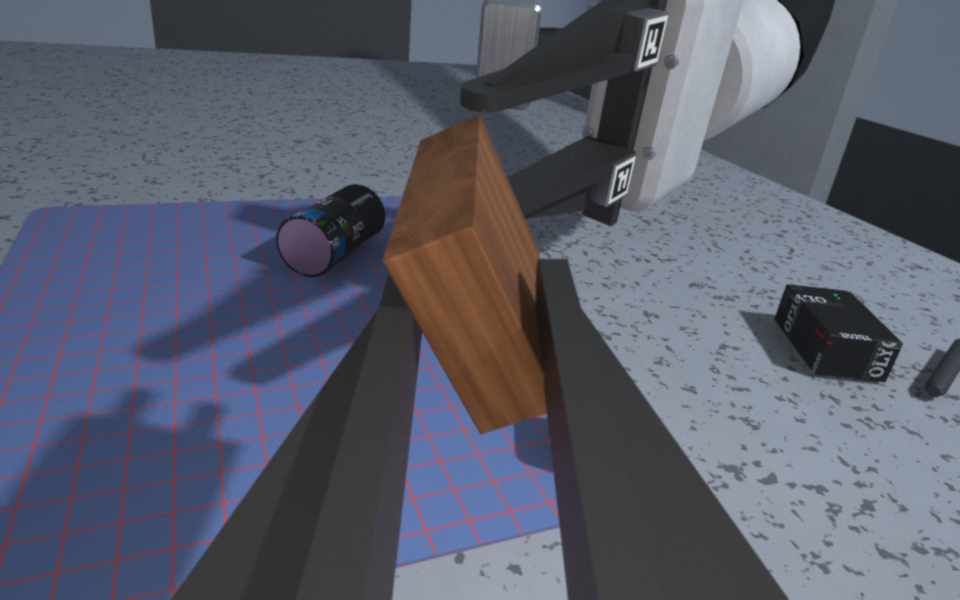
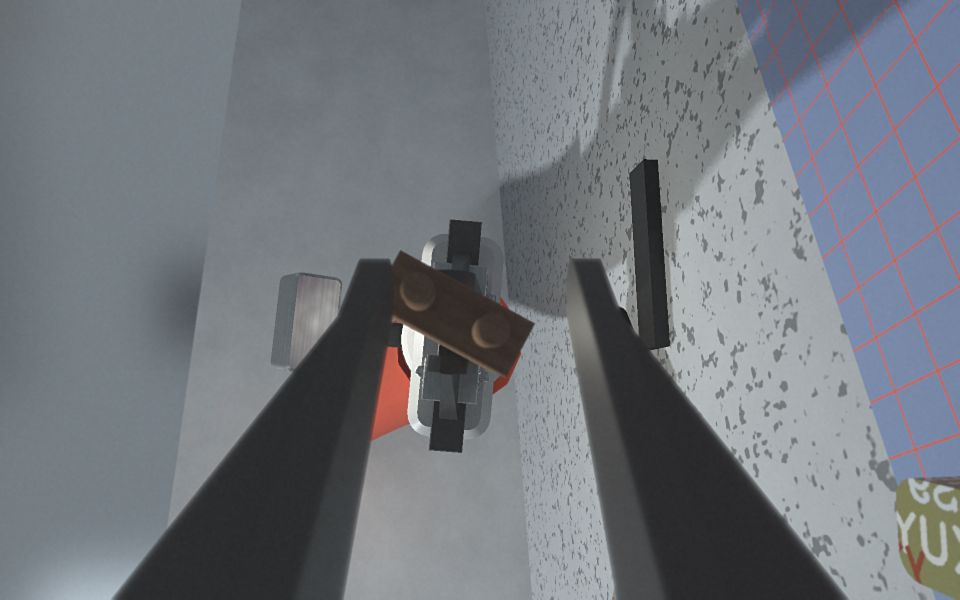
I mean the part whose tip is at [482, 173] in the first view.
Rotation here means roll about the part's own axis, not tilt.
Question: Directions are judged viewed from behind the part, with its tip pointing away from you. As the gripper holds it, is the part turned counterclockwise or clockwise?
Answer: counterclockwise

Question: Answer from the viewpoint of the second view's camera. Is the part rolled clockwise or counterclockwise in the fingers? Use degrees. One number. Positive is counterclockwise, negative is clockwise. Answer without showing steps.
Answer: -23

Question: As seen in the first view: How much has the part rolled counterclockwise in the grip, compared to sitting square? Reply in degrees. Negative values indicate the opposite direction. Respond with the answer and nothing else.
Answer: 23

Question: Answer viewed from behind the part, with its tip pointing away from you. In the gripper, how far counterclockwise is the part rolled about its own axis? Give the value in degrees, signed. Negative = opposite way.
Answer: 23
